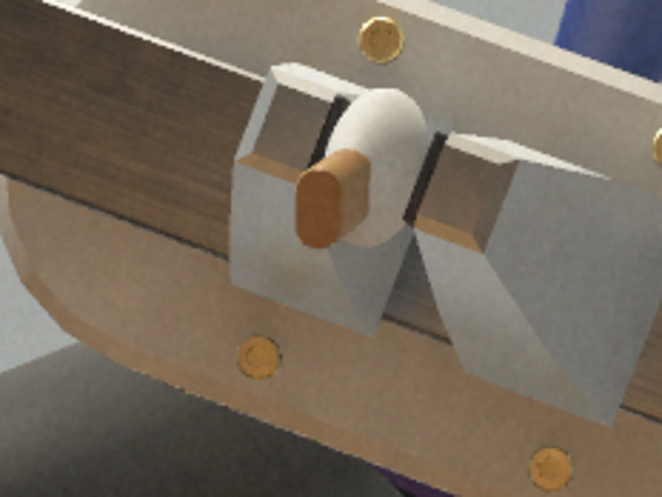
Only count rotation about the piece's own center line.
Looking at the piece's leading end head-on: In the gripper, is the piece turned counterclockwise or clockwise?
counterclockwise

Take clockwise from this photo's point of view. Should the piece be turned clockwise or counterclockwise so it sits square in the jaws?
clockwise

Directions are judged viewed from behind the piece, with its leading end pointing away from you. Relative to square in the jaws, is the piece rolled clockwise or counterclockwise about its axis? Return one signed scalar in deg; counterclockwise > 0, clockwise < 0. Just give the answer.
-17
